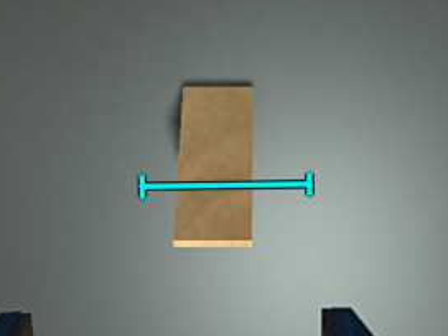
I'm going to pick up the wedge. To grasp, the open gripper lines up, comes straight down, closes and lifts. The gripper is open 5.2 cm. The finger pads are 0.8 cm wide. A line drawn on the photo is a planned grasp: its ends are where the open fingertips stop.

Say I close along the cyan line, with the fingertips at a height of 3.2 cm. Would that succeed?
Yes.
